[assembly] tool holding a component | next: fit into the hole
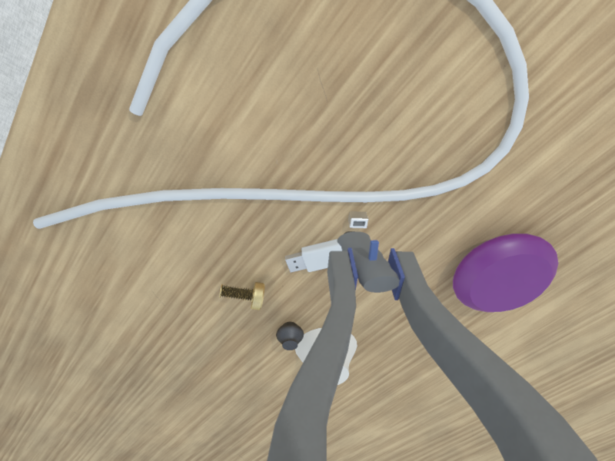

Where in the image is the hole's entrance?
(359, 223)

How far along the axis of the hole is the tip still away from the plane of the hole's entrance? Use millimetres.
65.0 mm

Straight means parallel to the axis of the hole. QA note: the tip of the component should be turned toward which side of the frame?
Right

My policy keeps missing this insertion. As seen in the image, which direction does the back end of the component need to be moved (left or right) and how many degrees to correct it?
Left, 10 degrees

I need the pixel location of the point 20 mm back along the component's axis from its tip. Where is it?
(365, 258)

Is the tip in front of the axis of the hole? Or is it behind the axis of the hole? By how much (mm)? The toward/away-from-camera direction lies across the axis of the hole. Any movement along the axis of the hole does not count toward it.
45.2 mm in front

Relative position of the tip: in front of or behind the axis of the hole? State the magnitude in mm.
45.2 mm in front

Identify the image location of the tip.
(349, 232)

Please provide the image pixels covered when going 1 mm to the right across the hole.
1.6

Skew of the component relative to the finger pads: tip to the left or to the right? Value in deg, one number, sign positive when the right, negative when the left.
-8

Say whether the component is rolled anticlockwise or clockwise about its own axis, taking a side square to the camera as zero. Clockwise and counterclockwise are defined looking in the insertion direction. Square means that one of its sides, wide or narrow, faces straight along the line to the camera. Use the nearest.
Clockwise

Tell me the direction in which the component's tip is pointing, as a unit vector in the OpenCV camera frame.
[-0.19, -0.45, 0.87]

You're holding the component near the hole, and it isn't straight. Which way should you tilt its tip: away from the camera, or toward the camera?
toward

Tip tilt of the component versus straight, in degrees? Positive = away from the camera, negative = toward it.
+6°

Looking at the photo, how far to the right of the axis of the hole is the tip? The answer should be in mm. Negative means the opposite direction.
-5.7

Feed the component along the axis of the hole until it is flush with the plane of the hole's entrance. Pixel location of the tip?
(333, 162)
